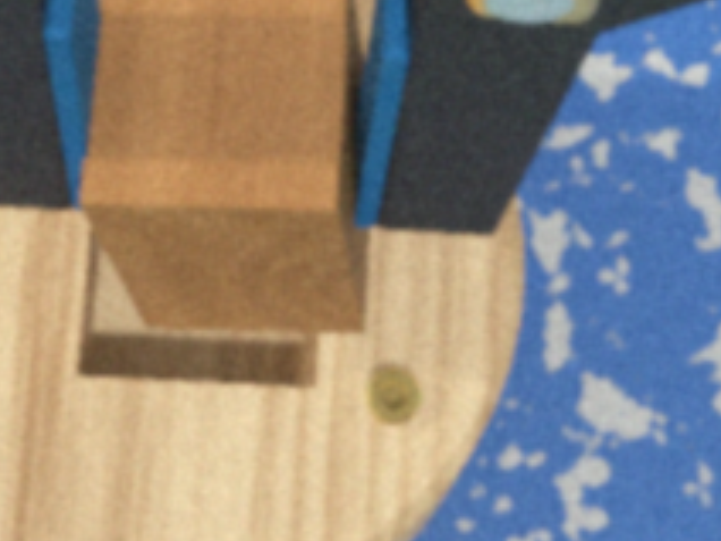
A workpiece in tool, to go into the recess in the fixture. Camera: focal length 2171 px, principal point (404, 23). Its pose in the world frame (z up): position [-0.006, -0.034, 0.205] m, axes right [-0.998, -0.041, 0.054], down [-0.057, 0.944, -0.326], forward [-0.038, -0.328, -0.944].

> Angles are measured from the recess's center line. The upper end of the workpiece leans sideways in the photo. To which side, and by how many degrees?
Left, 6°

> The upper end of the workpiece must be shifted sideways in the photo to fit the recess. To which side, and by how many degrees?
Right, 6°

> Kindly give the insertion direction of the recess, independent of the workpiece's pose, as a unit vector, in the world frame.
[0.00, 0.00, -1.00]

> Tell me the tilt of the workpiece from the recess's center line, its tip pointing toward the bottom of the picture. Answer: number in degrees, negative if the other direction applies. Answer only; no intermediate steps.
6

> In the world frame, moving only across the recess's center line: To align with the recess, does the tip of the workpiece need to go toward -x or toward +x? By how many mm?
4.7 mm +x

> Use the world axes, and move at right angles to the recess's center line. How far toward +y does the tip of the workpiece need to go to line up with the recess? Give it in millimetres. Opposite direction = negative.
1.1

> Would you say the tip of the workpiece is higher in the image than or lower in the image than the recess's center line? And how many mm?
0.9 mm higher

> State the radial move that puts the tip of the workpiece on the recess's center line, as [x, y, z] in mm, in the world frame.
[4.7, 1.1, 0.0]

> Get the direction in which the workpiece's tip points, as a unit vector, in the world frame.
[-0.11, 0.09, -0.99]

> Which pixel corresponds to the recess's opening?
(205, 264)

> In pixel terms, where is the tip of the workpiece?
(263, 227)

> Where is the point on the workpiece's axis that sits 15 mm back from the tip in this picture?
(240, 158)

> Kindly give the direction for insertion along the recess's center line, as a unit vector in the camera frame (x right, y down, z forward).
[-0.05, 0.33, 0.94]

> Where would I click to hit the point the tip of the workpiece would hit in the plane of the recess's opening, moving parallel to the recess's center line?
(264, 254)

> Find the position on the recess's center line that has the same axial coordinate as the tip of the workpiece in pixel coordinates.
(201, 238)
